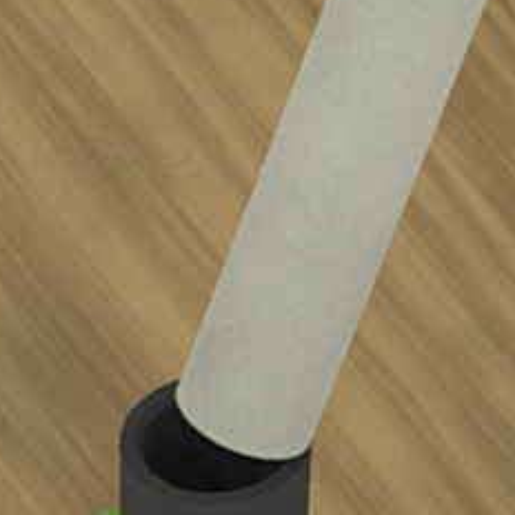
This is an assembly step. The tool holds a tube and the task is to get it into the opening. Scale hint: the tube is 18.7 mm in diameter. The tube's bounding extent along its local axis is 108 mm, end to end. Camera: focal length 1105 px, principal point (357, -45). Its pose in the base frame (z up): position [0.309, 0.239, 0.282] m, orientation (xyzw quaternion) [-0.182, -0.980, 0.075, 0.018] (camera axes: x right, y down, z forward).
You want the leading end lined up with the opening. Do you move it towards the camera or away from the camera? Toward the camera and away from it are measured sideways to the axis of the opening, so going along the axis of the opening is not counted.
away
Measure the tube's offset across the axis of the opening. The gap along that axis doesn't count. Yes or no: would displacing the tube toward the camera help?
No
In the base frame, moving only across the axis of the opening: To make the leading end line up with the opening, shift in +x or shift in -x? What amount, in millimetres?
+x, 3 mm
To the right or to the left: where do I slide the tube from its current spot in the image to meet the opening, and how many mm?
To the left, 4 mm
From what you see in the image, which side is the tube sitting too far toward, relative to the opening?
The right
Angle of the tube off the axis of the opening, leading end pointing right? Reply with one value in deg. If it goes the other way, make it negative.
-19
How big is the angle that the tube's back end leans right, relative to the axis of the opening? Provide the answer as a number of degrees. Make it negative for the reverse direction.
19
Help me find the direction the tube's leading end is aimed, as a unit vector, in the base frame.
[0.66, 0.72, -0.23]
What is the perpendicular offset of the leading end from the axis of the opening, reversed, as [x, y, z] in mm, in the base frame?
[3.1, -2.0, -1.2]
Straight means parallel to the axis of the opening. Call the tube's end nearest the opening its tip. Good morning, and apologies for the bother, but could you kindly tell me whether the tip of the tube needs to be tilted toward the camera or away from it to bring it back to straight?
Away
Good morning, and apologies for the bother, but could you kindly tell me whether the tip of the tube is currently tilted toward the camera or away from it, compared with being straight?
Toward
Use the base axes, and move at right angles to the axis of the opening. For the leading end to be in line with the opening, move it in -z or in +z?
-z
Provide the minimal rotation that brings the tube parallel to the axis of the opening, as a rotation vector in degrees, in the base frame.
[-6, 11, 16]
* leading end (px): (244, 412)
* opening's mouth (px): (217, 433)
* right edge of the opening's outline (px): (291, 431)
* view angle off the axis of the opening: 51°
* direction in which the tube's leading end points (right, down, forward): [-0.36, 0.93, 0.08]
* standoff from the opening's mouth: 5 mm
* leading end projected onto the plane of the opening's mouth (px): (243, 442)
